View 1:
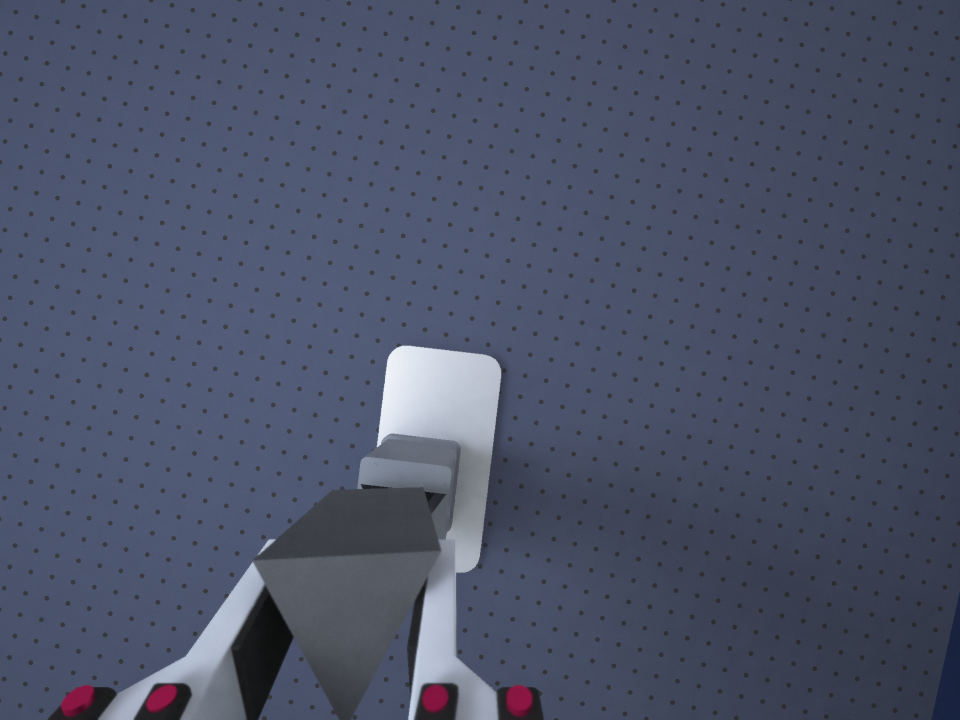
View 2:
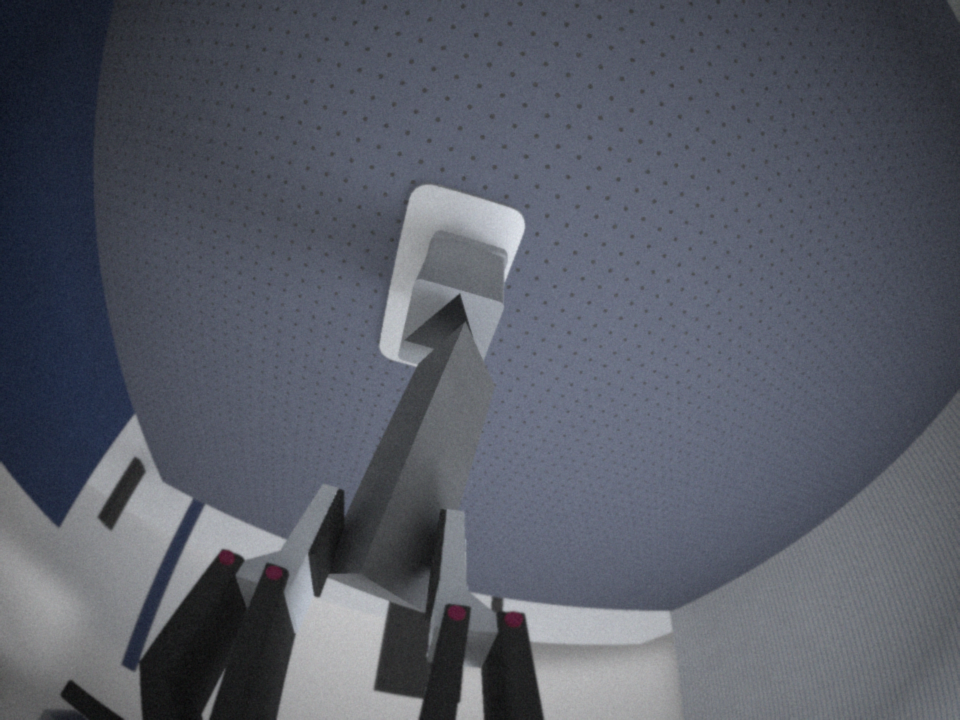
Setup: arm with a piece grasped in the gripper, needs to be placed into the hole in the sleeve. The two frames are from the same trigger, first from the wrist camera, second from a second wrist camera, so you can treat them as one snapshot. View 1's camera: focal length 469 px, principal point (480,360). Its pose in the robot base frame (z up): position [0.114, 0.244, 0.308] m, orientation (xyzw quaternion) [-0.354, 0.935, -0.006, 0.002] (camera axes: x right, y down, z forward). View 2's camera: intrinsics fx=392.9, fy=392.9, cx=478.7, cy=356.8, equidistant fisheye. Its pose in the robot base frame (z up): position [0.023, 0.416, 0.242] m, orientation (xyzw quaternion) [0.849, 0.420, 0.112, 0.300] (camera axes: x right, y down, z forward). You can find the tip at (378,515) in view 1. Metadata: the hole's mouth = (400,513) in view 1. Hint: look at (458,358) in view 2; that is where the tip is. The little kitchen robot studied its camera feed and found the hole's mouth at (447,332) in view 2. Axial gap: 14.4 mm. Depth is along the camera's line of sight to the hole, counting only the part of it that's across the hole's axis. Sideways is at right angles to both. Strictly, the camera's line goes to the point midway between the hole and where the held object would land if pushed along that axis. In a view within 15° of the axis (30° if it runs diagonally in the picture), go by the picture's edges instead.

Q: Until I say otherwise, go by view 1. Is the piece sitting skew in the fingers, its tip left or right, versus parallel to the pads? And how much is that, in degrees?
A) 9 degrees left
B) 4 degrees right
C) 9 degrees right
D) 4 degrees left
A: A
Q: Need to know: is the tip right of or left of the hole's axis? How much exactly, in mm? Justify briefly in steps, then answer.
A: Tip at (378,515), hole at (400,513)
Gap along the axis ≈ 14.4 mm
Pushed straight in, it lands at (384,505)
Its miss has a component of 18.0 px left
Scale that way ≈ 2.01 px/mm
Offset = 18.0 / 2.01 = 9.0 mm
Final answer: 9.0 mm left
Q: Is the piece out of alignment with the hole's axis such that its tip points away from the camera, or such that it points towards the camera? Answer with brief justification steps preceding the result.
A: Tip at (378,515)
50 mm back along its center line: (370,540)
If it were straight, that would be at (347,559)
The difference has a component of 25.8 px towards the camera
At about 2.78 px/mm, that's 25.8 / 2.78 = 9.3 mm
Its tail end leans asin(9.3 / 50) = 11° that way, so its tip points away from the camera
Final answer: away
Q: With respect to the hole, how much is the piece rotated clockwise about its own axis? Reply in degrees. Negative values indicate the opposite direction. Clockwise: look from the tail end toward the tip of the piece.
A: -7
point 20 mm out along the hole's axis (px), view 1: (393,527)
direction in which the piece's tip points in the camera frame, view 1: [-0.16, 0.14, 0.98]
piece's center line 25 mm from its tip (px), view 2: (444,395)
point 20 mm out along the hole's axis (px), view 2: (442,356)
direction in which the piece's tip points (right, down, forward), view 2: [0.23, -0.66, 0.71]
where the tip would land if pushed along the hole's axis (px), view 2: (461,341)
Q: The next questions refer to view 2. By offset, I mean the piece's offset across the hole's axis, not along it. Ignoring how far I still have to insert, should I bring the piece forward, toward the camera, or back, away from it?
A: I should bring it forward.
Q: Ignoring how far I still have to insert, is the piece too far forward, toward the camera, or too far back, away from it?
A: It's too far back.
